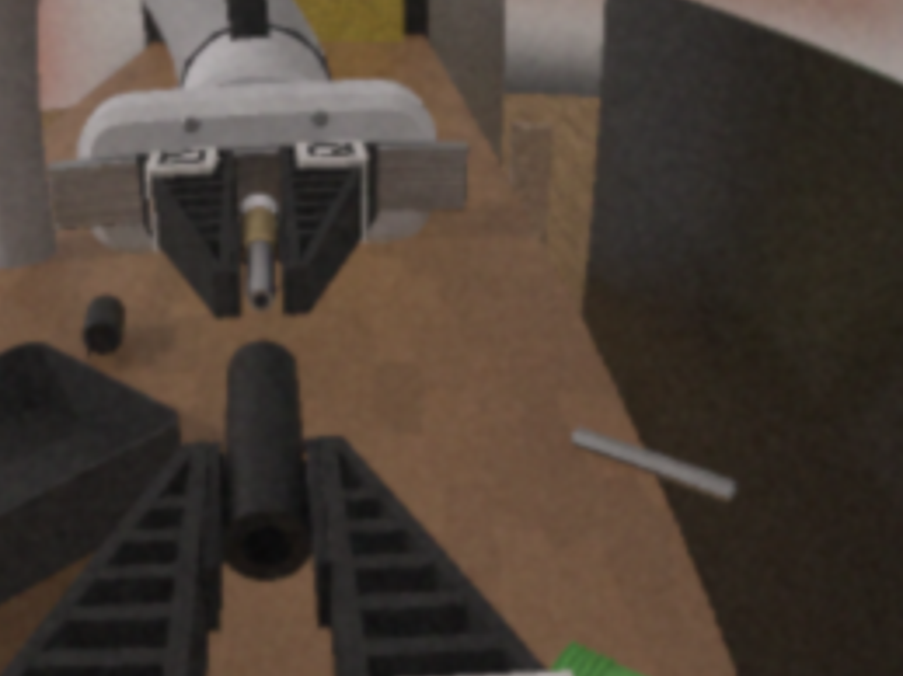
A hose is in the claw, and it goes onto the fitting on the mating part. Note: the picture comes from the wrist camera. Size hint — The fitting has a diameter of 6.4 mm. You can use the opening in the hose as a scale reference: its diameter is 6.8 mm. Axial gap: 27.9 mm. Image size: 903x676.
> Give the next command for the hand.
It's lined up and straight, so push it straight on.
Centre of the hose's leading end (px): (262, 370)
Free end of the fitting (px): (261, 300)
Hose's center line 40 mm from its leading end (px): (266, 513)
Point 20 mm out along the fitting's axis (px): (262, 348)
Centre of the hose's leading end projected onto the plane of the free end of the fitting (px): (261, 301)
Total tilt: 0°
